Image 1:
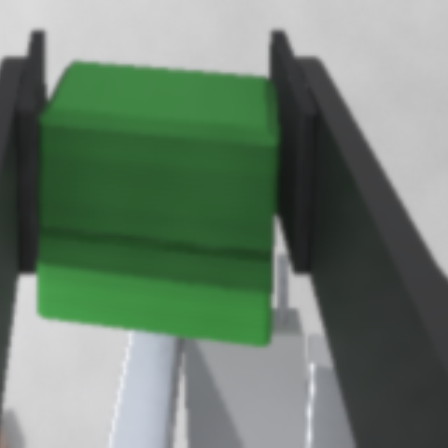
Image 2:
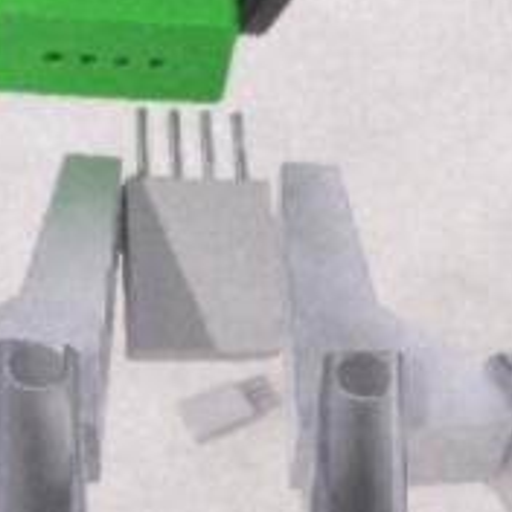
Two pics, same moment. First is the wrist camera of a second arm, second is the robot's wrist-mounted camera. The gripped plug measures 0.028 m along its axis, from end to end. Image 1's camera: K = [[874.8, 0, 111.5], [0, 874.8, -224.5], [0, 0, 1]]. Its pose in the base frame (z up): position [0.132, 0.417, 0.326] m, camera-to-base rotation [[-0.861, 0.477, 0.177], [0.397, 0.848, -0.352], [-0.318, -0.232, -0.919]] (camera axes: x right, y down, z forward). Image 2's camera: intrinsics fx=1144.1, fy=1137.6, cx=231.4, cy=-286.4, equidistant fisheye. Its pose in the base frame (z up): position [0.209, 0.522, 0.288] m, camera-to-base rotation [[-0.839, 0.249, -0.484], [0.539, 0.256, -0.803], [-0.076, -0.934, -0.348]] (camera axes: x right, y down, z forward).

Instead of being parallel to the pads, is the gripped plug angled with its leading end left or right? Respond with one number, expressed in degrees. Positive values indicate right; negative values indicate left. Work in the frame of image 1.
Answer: -5
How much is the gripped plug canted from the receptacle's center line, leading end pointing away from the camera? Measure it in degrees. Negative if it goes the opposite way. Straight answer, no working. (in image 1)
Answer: -4
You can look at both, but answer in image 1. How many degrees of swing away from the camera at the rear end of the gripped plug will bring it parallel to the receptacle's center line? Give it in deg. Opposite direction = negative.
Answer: -4
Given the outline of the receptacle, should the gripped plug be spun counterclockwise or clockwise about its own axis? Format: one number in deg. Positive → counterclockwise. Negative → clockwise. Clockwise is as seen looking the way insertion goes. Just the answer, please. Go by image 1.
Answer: 7
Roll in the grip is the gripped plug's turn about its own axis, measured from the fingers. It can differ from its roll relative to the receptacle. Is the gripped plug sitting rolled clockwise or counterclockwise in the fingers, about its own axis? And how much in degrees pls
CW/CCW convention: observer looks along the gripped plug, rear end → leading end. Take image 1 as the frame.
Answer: 11 degrees clockwise
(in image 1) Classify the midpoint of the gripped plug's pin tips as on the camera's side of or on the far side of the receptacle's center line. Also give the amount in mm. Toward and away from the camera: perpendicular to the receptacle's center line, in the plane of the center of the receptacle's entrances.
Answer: 8 mm to the far side
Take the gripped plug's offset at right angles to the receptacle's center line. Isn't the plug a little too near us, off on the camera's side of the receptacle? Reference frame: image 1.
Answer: No
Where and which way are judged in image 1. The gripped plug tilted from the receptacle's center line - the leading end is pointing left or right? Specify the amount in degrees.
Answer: 3 degrees left
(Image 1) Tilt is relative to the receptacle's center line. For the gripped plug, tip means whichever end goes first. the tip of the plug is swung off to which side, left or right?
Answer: left
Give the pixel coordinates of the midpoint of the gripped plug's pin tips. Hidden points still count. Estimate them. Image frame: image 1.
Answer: [239, 258]
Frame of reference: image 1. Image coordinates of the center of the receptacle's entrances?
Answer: [158, 288]
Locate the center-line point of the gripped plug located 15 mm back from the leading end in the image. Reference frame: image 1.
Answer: [242, 363]
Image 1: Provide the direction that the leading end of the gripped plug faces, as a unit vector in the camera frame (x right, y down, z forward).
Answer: [-0.05, -0.99, -0.16]
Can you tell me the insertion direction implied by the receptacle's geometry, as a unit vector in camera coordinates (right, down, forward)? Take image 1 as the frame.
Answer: [0.02, -1.00, -0.09]
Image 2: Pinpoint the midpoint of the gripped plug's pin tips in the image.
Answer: [189, 112]
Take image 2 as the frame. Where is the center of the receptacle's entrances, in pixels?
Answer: [105, 62]
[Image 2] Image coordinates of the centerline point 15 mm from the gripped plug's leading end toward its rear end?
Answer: [197, 239]
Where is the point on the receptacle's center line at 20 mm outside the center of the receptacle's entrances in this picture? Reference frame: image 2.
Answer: [98, 235]
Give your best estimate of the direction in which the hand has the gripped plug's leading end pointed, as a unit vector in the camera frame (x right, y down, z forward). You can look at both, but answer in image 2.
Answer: [-0.08, -0.68, 0.73]
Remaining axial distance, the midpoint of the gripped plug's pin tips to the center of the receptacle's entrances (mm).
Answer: 1 mm
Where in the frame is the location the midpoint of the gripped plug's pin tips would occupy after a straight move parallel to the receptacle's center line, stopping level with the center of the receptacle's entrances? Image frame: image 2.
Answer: [189, 108]
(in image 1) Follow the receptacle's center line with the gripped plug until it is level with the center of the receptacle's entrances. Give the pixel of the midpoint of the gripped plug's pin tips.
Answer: [239, 253]
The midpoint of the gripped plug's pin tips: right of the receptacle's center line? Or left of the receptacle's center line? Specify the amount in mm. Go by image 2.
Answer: 9 mm right
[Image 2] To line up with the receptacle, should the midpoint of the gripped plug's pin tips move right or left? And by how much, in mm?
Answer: 9 mm left
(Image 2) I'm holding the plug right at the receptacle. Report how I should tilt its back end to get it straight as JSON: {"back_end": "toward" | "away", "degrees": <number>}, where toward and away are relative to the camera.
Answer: {"back_end": "toward", "degrees": 5}
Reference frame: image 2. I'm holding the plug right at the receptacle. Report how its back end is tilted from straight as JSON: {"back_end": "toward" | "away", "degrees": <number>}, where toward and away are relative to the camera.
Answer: {"back_end": "away", "degrees": 5}
